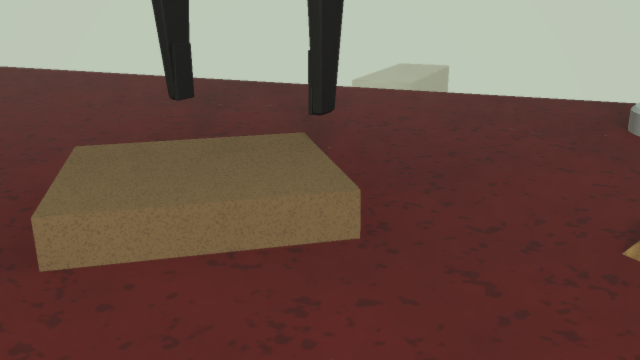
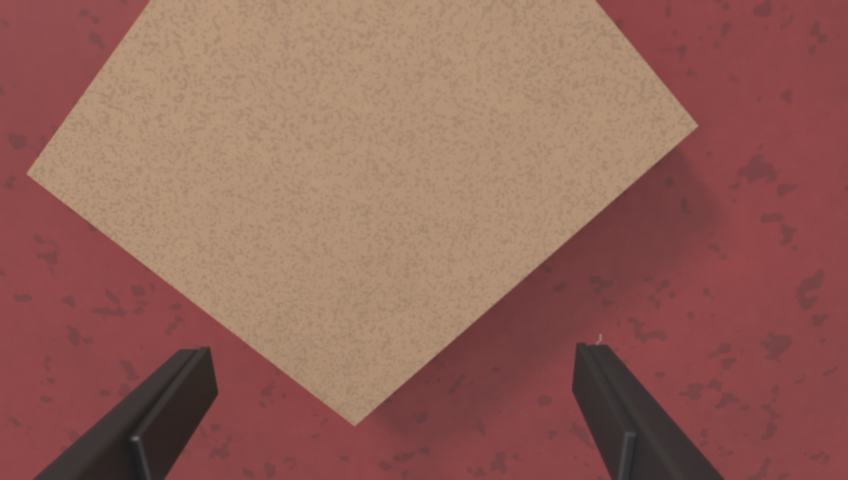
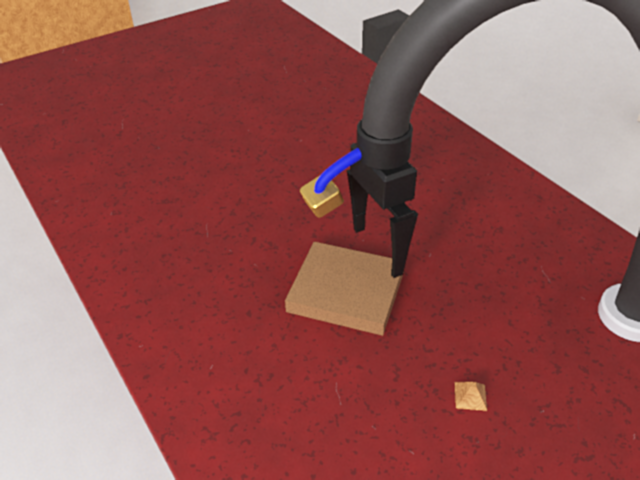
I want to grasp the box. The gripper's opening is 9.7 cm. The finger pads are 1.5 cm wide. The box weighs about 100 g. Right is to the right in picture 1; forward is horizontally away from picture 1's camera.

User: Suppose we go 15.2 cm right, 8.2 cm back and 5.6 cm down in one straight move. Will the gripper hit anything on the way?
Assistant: Yes
